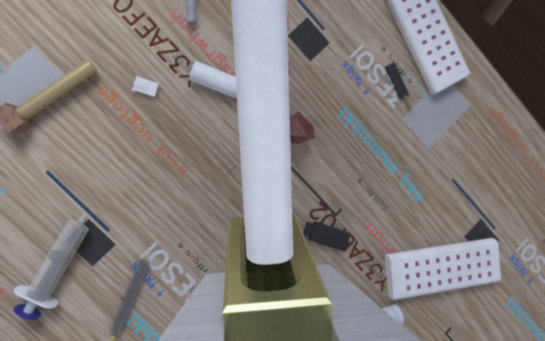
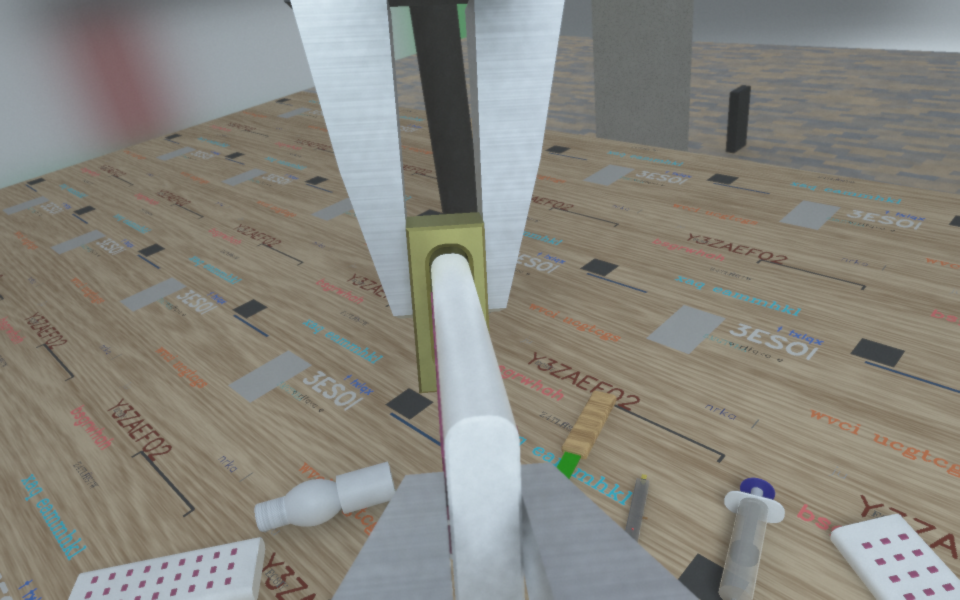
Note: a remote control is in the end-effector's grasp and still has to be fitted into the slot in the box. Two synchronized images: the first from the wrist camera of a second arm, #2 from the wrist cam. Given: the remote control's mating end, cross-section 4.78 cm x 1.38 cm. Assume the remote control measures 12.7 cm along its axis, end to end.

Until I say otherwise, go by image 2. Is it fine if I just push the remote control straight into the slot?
Yes. It's lined up and straight, so slide it straight in.
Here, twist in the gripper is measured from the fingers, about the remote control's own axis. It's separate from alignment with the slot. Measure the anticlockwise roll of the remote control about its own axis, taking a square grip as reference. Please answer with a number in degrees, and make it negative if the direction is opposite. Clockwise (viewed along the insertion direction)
0
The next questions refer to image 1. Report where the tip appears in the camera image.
[265, 231]
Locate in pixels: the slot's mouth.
[266, 249]
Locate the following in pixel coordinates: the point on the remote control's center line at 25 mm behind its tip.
[262, 160]
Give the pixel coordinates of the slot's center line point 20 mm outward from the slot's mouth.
[264, 194]
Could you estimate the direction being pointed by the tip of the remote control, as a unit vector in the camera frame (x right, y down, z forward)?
[0.04, 0.97, 0.25]
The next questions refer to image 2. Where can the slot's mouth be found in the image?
[452, 310]
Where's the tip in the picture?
[453, 316]
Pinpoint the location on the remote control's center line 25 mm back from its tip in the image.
[456, 340]
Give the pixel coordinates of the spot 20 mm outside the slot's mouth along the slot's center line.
[455, 328]
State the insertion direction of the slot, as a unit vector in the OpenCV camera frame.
[-0.09, -0.30, 0.95]
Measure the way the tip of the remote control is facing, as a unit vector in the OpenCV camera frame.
[-0.09, -0.30, 0.95]
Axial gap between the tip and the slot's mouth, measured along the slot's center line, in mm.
6.7 mm
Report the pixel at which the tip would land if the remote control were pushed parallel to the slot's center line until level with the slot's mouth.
[452, 310]
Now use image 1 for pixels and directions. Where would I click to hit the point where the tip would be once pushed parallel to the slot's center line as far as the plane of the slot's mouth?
[266, 249]
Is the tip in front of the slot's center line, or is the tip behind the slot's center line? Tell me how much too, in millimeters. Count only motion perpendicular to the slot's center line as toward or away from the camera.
0.0 mm
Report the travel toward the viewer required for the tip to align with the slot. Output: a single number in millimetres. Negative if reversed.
0.0
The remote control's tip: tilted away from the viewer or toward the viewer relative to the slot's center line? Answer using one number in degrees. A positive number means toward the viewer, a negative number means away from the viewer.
0
